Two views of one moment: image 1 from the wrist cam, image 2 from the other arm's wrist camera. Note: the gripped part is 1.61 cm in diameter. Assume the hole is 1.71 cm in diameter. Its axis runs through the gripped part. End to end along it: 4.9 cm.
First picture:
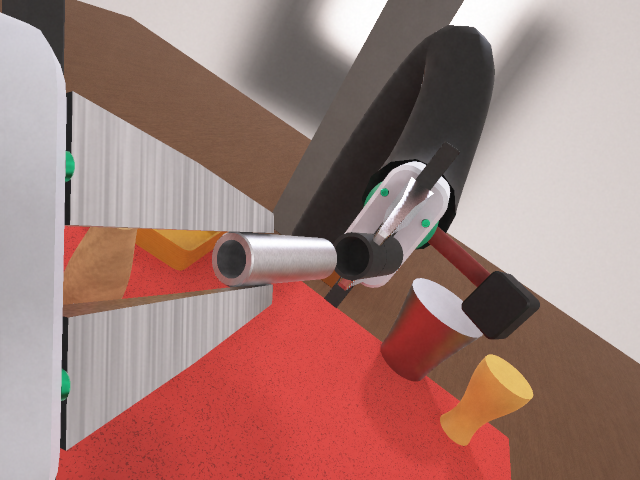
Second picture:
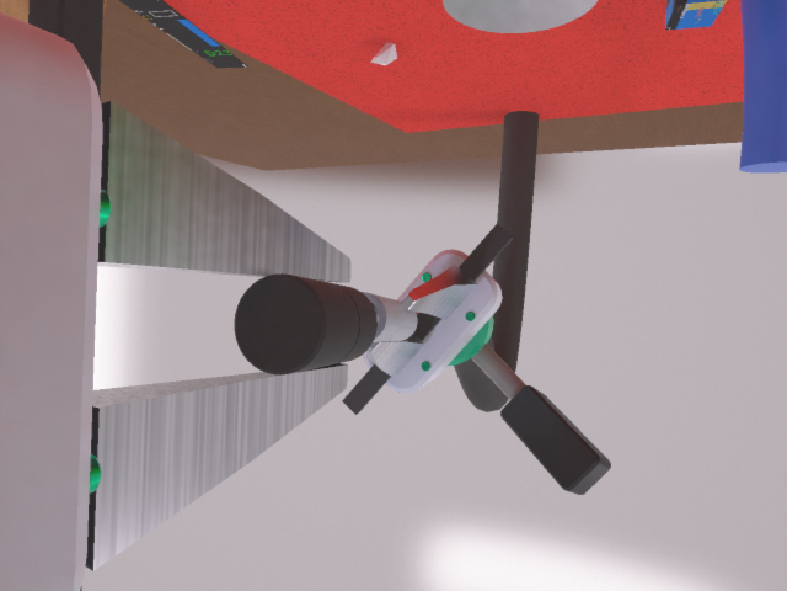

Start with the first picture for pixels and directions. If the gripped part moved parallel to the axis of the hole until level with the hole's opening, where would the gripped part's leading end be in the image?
(346, 257)
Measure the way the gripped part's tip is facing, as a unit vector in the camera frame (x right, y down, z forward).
[0.51, 0.03, 0.86]
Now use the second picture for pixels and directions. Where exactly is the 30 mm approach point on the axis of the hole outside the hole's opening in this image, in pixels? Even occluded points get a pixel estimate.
(372, 323)
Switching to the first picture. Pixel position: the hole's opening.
(351, 256)
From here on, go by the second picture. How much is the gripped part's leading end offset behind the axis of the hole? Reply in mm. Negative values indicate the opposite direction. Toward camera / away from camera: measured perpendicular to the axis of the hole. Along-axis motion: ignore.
1.4
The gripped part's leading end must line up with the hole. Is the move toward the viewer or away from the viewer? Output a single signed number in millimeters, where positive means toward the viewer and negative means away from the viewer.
1.4
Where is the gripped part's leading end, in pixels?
(362, 317)
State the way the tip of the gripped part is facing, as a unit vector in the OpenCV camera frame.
[-0.24, -0.07, -0.97]
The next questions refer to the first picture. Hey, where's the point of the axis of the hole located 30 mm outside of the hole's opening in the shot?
(314, 257)
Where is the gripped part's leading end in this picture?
(318, 258)
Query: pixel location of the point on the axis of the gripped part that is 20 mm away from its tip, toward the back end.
(289, 258)
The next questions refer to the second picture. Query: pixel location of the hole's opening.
(340, 323)
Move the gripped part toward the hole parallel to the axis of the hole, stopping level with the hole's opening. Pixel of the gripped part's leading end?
(336, 316)
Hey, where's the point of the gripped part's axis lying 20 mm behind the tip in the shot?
(379, 319)
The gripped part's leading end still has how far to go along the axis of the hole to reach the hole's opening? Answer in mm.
23.0 mm
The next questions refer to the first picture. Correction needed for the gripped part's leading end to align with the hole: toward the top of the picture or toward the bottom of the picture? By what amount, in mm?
0.4 mm up
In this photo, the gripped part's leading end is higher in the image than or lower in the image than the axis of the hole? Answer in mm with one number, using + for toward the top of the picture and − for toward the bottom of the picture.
-0.4
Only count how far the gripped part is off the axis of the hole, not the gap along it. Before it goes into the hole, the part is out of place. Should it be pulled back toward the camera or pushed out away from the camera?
Pulled back
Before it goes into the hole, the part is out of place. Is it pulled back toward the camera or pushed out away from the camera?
Pushed out
